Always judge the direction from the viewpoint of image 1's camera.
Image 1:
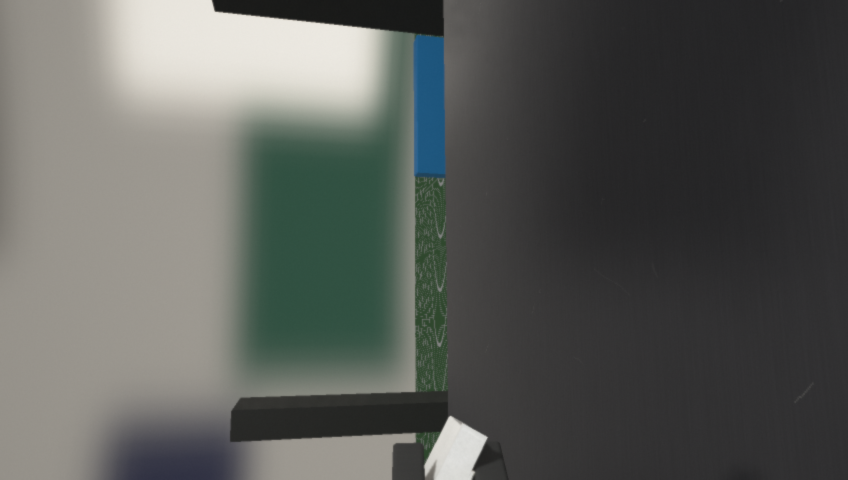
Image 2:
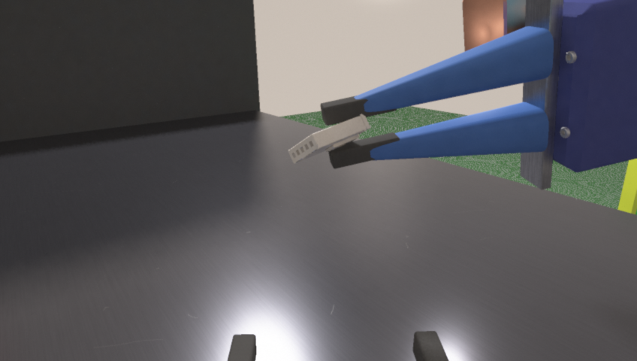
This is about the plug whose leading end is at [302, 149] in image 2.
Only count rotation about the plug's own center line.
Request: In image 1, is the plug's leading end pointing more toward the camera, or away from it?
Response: Away
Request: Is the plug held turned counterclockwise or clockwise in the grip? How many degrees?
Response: 29.0° clockwise
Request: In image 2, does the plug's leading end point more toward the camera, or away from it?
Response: Toward
